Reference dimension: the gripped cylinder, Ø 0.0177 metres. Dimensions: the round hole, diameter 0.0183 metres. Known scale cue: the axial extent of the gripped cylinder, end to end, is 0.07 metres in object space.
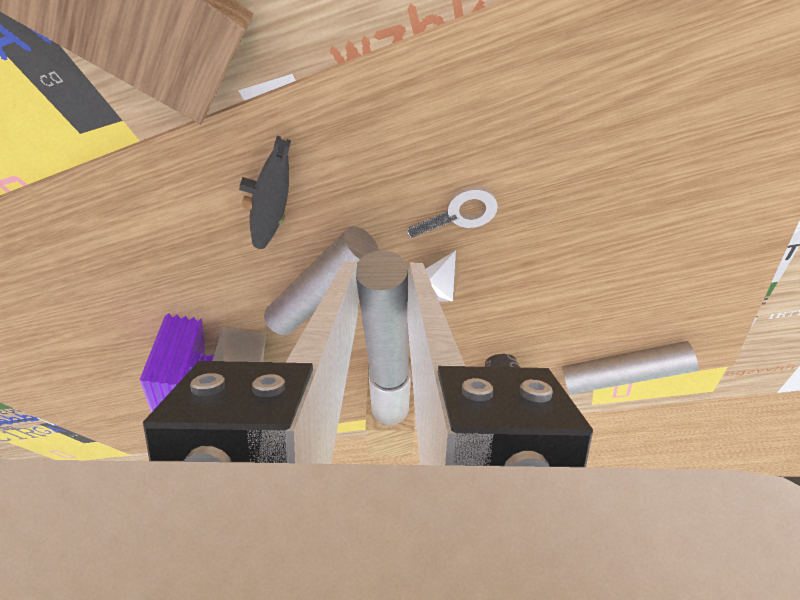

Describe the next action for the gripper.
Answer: Move the gripped cylinder 6.4 mm away from the camera. Then guide it straight in.
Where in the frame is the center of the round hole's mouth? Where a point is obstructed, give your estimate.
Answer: (389, 372)
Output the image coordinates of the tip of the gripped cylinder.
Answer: (389, 370)
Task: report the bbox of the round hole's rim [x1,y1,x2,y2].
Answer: [371, 356, 408, 389]
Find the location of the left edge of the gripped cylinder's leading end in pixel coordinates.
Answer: (370, 370)
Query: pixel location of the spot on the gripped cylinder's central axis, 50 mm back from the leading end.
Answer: (384, 305)
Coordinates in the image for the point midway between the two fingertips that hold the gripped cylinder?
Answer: (383, 284)
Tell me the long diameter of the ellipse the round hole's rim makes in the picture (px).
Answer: 37 px
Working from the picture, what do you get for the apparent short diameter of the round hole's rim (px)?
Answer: 33 px
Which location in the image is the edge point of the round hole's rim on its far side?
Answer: (389, 356)
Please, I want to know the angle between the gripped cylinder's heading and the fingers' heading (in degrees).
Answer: 56°
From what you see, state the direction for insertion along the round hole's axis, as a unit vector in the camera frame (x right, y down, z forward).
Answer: [-0.01, 0.61, 0.79]
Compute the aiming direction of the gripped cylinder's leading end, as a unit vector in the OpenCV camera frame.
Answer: [0.02, 0.61, 0.79]
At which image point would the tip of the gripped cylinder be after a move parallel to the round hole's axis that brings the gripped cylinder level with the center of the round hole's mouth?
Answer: (389, 384)
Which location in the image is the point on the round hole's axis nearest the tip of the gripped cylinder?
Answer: (389, 358)
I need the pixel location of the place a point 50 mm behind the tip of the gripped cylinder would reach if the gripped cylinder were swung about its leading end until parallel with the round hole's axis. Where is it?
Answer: (388, 304)
